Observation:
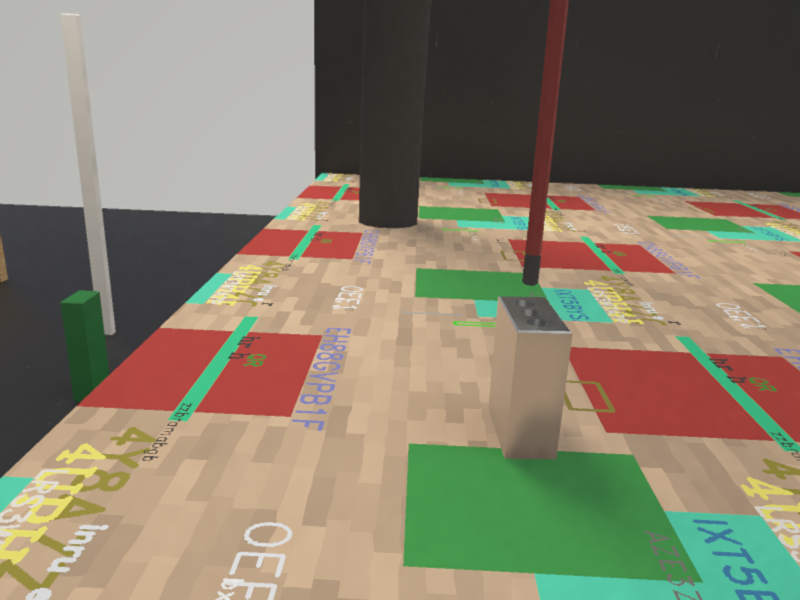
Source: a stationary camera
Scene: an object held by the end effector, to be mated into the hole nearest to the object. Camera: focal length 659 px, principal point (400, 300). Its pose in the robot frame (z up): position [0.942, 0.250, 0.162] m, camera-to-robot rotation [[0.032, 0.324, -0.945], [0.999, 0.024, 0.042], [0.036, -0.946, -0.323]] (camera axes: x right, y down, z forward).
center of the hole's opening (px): (530, 312)
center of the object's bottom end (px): (529, 284)
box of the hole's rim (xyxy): [520, 309, 540, 316]
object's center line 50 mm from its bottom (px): (541, 171)
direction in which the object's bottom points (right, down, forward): [-0.04, 0.95, 0.32]
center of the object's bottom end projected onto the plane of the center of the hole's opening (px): (526, 312)

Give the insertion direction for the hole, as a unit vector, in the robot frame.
[0.00, 0.00, -1.00]

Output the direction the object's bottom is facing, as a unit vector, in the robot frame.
[0.00, 0.00, -1.00]

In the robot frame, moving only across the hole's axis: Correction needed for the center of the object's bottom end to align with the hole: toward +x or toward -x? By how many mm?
-x, 0.2 mm

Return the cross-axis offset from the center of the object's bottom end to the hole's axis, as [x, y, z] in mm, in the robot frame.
[-0.2, 1.8, 0.0]
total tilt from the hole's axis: 0.0 deg
